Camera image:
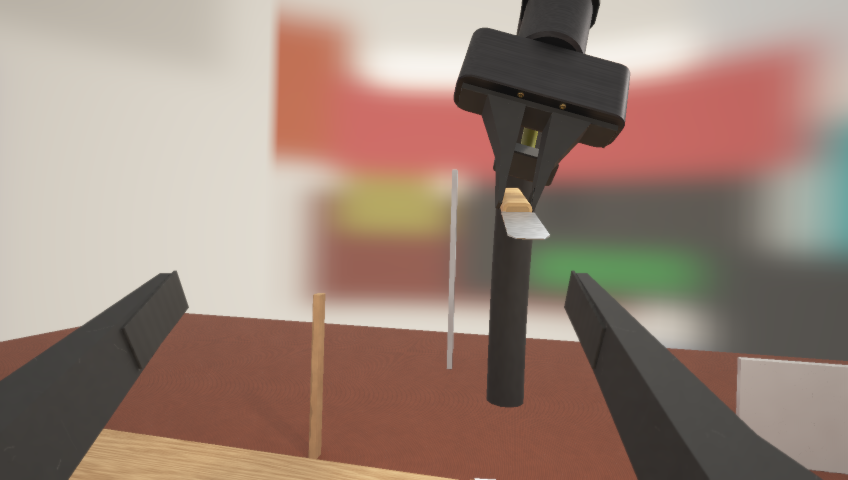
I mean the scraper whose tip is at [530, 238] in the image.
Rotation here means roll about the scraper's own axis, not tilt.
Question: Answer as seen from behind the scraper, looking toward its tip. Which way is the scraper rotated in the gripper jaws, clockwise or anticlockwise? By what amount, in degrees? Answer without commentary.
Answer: clockwise, 15.4°

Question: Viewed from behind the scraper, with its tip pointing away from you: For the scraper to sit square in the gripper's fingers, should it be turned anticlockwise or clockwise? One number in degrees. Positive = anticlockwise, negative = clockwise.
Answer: +15.4

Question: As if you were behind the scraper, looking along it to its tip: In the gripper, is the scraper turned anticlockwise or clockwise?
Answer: clockwise

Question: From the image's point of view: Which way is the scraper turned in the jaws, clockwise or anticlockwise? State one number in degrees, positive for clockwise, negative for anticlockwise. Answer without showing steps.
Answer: -15.4
